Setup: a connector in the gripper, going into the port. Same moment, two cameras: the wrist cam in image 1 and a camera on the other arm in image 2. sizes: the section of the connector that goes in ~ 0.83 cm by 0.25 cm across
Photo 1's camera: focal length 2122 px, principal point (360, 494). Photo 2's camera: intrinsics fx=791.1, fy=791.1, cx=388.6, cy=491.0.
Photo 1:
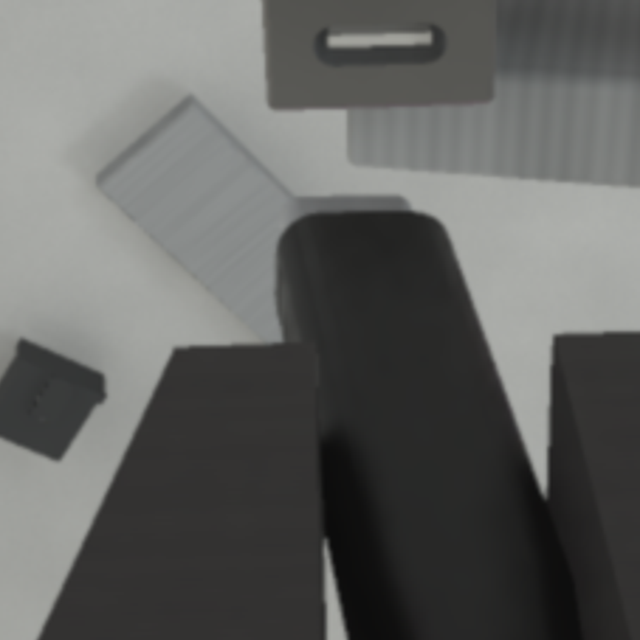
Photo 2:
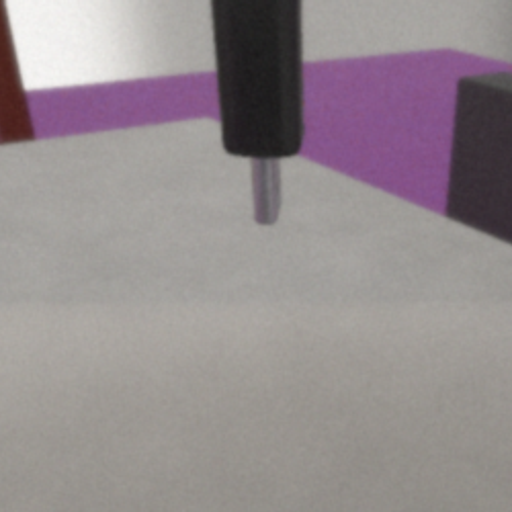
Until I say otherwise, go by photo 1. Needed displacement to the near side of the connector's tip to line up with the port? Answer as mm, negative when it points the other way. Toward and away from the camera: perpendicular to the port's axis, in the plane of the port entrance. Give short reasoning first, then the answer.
Photo 1: tip at (345, 211), port at (380, 45)
Photo 2: tip at (268, 213), port at (325, 323)
Let g be the gap along the axis, d the offset away from photo 1's camera, and s the offset to the right in photo 1
s ≈ -2.9 mm
In photo 1 it looks 9.9 mm out along the axis: 0.4 g + 0.91 d + 0.02 s = 9.9
In photo 2 it looks 11.7 mm out along the axis: 0.95 g - 0.02 d - 0.33 s = 11.7
Solving: g = 11.4 mm, d = 5.9 mm
So: 5.9
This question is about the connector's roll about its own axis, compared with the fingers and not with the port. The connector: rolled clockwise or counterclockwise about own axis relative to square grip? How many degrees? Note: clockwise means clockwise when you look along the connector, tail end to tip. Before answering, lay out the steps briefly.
Across its tip, its midline runs from (279, 212) to (410, 210)
Square in the fingers, that would run from (279, 217) to (410, 206)
So it's rolled about 5° clockwise
So: clockwise, 5°
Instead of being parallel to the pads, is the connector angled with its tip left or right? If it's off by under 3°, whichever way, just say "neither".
left
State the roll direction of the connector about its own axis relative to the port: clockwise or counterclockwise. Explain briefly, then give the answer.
Across its tip, its midline runs from (279, 212) to (410, 210)
Matched to the port, that would run from (279, 217) to (410, 206)
So it's rolled about 5° clockwise
So: clockwise
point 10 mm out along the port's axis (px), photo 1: (385, 112)
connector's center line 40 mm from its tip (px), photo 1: (459, 611)
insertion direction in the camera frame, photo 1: [-0.03, -0.58, 0.81]
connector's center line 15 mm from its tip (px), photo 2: (260, 58)
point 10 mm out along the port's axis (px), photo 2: (323, 233)
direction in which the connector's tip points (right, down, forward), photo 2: [-0.04, 0.79, 0.61]
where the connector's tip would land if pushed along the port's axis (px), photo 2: (273, 316)
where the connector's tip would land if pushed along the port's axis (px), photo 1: (341, 129)
